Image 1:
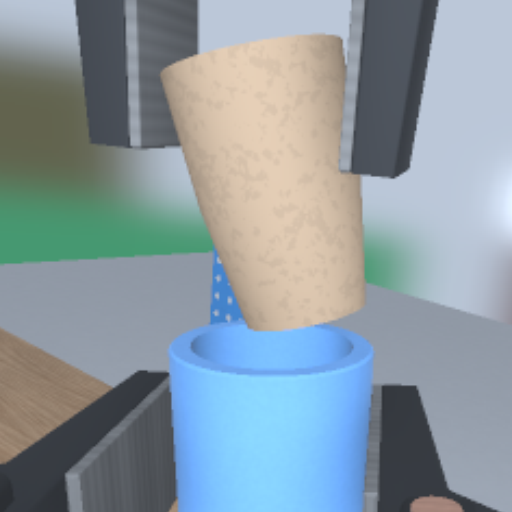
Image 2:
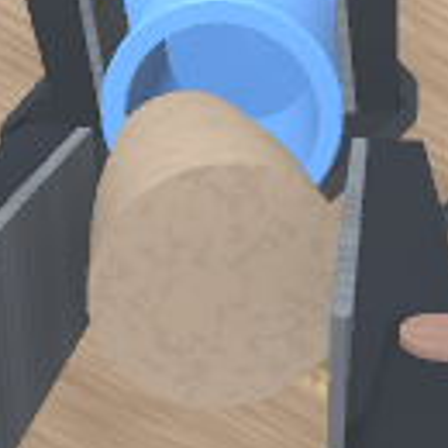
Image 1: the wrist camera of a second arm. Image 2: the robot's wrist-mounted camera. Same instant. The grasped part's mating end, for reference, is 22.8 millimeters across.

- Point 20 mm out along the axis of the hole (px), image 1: (272, 199)
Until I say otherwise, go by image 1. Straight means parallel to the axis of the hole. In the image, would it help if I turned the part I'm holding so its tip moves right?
No
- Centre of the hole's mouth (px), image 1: (272, 343)
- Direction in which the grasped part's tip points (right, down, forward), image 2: [-0.23, -0.33, 0.91]
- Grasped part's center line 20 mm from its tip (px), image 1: (276, 172)
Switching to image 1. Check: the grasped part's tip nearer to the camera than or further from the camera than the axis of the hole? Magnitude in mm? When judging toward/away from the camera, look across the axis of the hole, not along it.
3.5 mm further
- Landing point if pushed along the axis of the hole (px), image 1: (306, 337)
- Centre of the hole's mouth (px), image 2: (222, 117)
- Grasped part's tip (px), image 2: (187, 163)
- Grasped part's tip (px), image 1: (306, 313)
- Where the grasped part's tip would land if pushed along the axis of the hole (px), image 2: (190, 152)
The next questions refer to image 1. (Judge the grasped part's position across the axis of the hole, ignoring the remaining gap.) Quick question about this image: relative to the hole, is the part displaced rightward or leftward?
It's displaced rightward.
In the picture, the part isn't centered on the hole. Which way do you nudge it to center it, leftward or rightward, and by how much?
Leftward, 4.9 mm
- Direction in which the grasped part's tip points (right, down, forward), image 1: [0.18, 0.92, 0.34]
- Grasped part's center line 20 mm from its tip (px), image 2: (207, 228)
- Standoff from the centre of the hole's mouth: 3.8 mm
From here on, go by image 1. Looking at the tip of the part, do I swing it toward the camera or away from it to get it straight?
Away
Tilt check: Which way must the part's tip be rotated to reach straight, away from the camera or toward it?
The tip must be rotated 2° away from the camera.
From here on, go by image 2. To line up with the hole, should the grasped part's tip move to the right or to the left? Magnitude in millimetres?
2.2 mm right
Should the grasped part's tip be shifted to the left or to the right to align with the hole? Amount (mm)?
2.2 mm right
